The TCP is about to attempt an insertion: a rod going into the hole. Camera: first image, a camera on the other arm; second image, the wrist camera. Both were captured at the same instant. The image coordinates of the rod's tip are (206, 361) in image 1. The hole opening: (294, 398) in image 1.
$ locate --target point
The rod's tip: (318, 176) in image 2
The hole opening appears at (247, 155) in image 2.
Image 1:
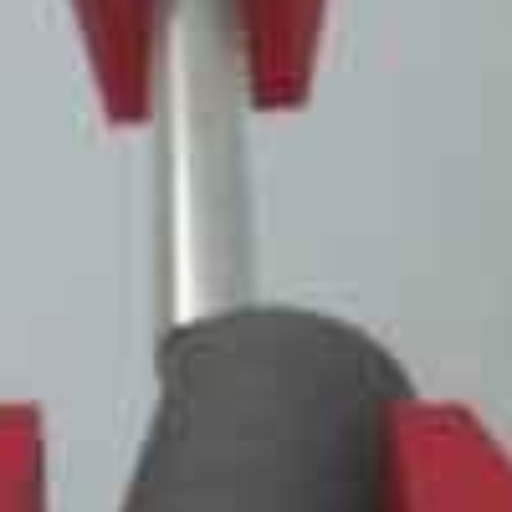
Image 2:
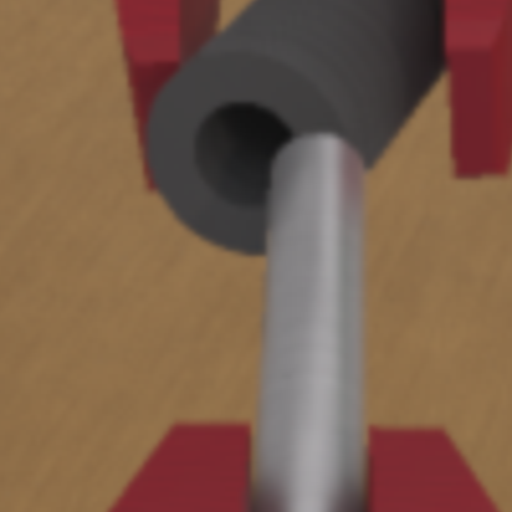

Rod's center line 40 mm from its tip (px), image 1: (197, 69)
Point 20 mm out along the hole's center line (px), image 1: (349, 209)
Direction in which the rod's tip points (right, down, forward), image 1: [0.02, 0.67, -0.74]
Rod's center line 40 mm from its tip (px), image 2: (309, 451)
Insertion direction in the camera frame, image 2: [0.26, -0.45, 0.85]
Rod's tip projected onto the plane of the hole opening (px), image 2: (327, 165)
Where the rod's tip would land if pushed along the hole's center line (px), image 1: (198, 387)

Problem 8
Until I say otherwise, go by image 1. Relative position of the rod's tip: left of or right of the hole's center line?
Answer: Left

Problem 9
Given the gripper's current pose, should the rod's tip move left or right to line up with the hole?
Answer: Right

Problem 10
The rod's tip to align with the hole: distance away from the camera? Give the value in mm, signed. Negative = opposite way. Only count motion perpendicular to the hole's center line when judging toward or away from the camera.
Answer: -2.0

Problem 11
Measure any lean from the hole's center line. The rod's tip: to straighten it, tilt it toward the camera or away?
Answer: Away, by 12°.

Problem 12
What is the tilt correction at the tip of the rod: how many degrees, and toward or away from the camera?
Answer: 12° away from the camera

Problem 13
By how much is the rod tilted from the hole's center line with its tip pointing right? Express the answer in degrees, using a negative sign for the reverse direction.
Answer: 12

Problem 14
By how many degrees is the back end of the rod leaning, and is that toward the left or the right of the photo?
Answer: 12°, toward the left.

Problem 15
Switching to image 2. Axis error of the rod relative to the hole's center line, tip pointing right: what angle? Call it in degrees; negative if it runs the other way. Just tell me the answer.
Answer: -15

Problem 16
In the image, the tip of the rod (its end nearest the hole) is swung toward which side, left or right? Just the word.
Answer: left

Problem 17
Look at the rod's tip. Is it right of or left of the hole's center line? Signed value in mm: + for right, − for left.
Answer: 7.0
